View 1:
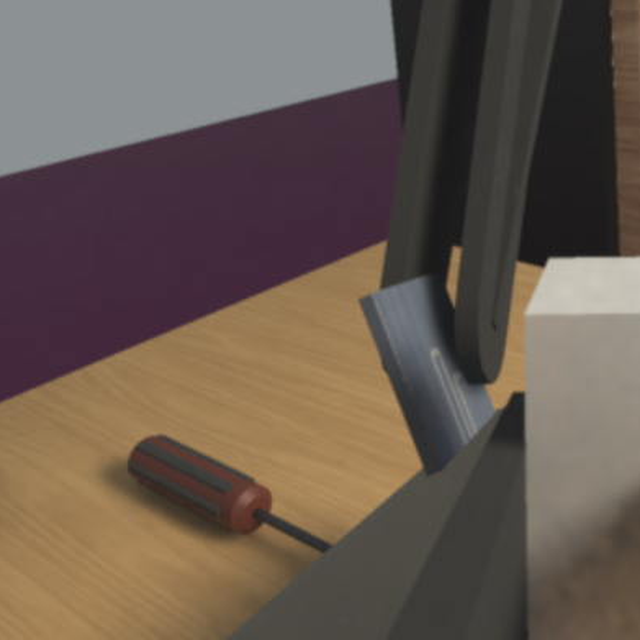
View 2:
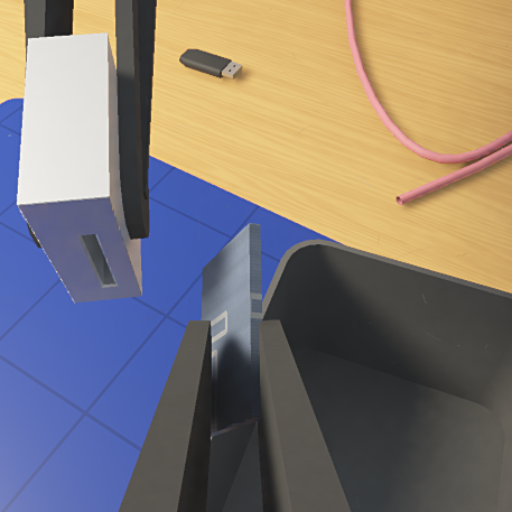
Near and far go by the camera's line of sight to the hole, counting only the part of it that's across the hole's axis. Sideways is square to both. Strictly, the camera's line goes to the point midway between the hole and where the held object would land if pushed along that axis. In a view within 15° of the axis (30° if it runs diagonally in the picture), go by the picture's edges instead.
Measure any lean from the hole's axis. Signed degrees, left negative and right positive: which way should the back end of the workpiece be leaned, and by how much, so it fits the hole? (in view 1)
-7°
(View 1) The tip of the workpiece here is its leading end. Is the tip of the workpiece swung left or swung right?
It's swung left.
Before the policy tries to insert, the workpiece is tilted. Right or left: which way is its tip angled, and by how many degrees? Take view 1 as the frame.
Left, 7 degrees
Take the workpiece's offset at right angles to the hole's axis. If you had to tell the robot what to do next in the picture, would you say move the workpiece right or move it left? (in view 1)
I'd say move it right.
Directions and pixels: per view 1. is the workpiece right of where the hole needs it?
no
